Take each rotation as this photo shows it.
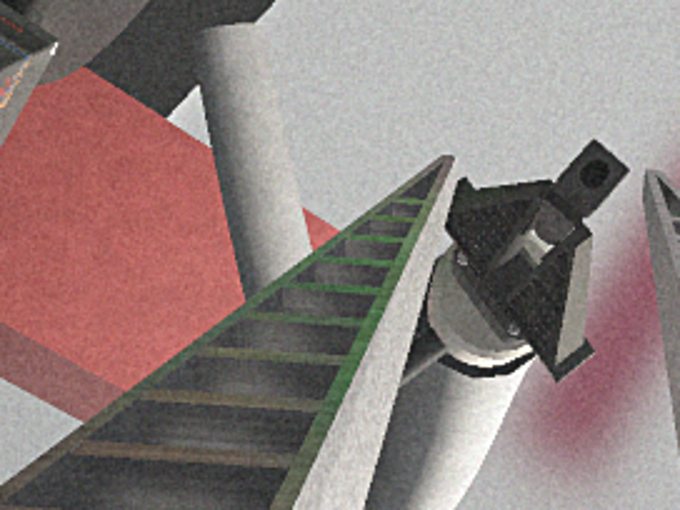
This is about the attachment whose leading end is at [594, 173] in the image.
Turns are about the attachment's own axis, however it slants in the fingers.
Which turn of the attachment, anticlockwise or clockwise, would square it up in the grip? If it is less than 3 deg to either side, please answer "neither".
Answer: Clockwise
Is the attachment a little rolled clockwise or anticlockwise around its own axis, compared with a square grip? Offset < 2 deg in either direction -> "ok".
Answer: Anticlockwise
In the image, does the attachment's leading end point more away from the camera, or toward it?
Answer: Toward
